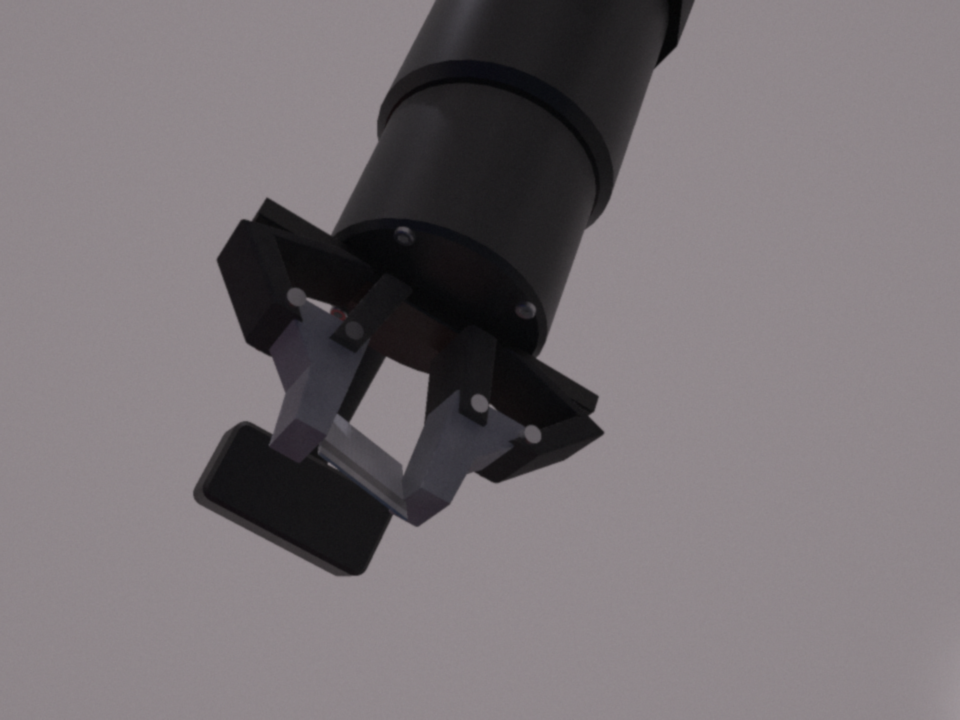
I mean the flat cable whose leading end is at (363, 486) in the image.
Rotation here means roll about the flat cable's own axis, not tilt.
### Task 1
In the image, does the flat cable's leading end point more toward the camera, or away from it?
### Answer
Toward
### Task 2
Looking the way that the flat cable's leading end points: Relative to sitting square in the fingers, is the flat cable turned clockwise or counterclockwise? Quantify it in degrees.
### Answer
Counterclockwise, 9°
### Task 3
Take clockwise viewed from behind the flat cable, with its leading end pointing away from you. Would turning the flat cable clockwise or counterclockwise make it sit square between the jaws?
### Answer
Clockwise
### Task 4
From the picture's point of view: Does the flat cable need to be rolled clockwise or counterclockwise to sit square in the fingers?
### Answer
Counterclockwise
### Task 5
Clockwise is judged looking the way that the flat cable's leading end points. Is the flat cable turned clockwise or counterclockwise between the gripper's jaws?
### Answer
Counterclockwise
